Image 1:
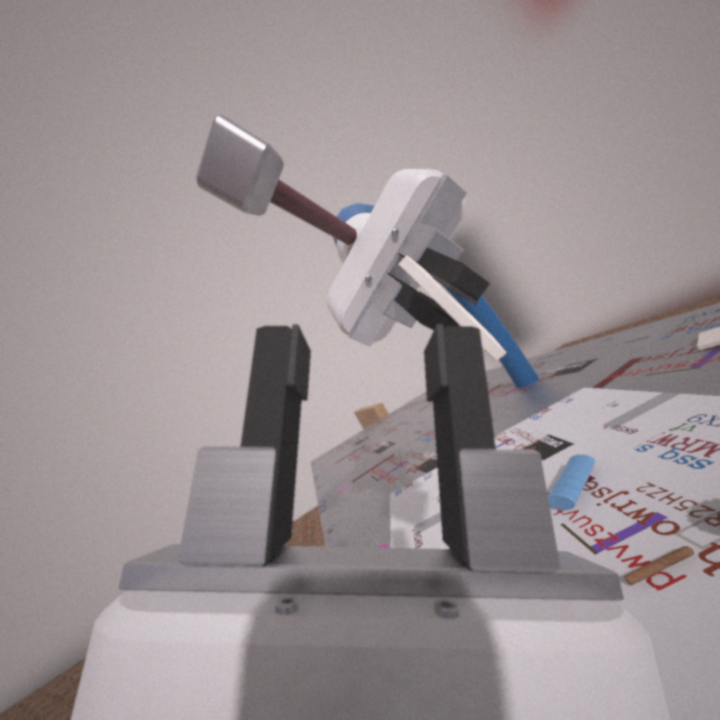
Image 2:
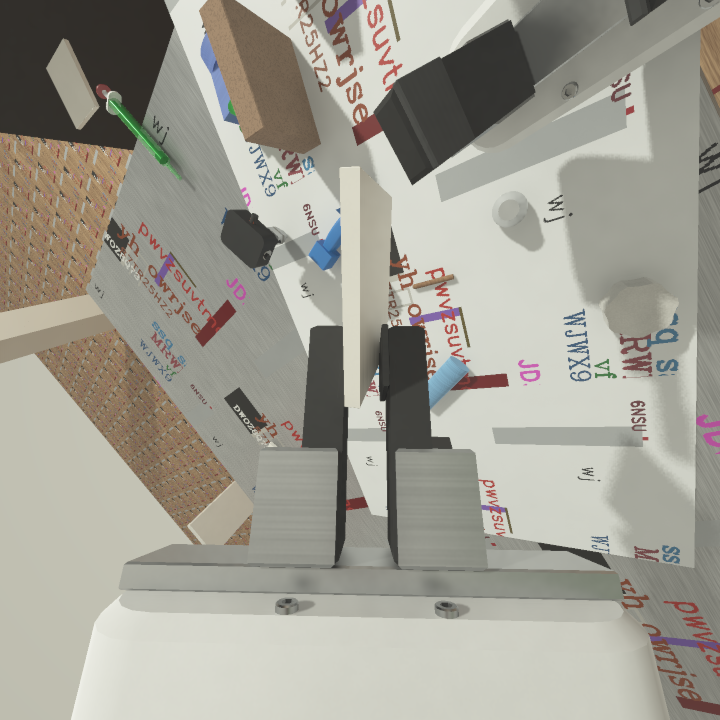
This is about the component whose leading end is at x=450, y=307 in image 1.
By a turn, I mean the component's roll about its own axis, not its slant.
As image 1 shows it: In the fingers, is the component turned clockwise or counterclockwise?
Clockwise
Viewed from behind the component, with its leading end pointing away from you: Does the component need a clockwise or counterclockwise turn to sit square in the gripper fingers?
Clockwise
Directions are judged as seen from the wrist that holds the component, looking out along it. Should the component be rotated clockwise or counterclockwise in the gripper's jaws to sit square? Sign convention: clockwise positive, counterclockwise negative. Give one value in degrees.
12
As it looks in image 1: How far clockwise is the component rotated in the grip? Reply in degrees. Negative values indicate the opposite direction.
12
